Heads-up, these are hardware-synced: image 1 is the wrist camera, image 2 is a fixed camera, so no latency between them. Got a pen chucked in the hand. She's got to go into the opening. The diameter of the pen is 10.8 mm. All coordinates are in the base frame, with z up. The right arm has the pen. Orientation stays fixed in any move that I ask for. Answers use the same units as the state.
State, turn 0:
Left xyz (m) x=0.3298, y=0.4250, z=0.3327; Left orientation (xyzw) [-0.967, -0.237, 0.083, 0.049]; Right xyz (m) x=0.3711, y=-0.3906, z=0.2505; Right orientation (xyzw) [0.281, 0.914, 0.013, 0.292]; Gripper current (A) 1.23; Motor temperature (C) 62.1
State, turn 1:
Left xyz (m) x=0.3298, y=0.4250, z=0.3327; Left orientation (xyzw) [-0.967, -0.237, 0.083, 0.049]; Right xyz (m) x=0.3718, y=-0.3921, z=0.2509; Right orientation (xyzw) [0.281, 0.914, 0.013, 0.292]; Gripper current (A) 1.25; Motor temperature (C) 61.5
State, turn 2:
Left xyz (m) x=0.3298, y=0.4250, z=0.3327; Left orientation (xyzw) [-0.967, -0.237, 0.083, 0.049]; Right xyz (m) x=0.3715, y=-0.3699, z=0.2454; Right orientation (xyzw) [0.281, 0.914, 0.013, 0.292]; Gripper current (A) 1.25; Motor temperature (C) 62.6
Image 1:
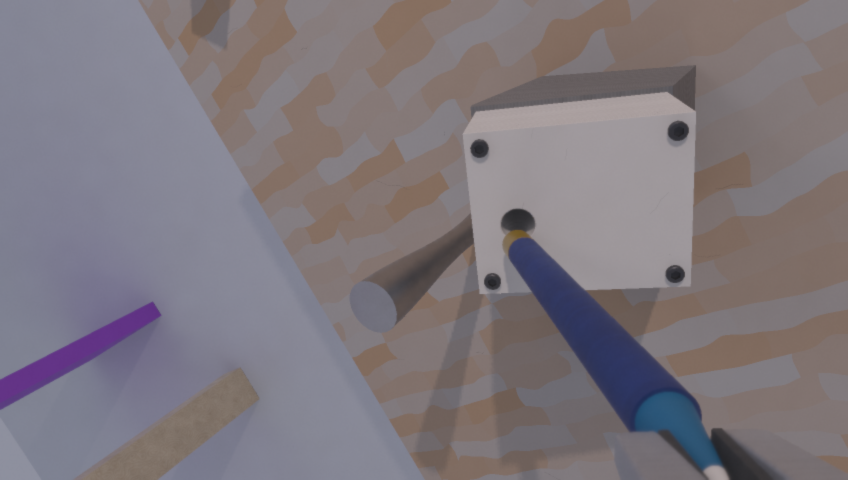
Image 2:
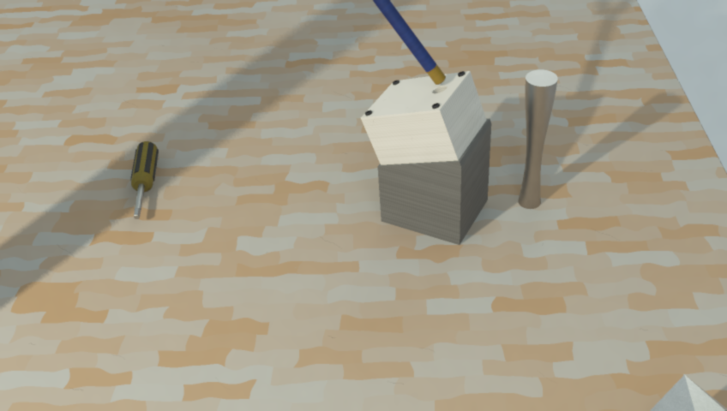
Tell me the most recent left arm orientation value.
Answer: [-0.967, -0.237, 0.083, 0.049]
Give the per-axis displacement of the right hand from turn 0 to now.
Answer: x=0.0004, y=0.0207, z=-0.0051
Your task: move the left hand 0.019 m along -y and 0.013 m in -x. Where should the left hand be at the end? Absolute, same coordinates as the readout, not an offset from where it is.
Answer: x=0.3168, y=0.4060, z=0.3327
